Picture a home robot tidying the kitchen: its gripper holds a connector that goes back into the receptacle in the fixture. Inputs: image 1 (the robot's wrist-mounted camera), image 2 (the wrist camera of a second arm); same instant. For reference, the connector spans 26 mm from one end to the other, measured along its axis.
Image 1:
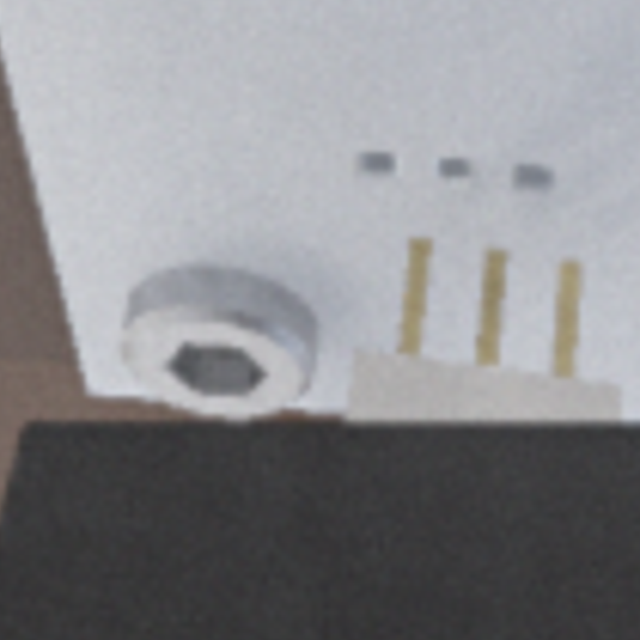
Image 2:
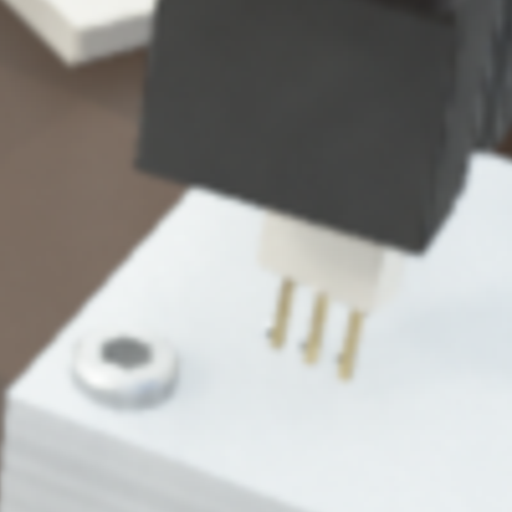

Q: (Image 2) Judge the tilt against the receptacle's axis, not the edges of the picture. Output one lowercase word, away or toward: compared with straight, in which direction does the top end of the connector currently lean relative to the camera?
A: away
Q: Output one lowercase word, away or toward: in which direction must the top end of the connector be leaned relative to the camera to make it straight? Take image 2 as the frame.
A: toward
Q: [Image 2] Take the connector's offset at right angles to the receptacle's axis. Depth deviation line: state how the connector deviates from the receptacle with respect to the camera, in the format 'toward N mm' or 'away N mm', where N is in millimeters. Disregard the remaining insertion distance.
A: toward 3 mm
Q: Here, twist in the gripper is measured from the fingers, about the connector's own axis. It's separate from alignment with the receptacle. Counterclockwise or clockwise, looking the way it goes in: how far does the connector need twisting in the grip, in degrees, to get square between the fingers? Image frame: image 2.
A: counterclockwise, 12 degrees
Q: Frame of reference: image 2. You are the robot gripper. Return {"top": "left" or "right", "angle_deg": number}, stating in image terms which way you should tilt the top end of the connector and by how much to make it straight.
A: {"top": "left", "angle_deg": 3}
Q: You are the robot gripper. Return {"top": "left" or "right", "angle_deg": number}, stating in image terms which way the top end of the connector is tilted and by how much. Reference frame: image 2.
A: {"top": "right", "angle_deg": 3}
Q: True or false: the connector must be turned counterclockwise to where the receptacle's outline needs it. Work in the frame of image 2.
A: True
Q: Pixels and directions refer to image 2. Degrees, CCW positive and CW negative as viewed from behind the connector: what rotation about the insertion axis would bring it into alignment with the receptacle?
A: 6°
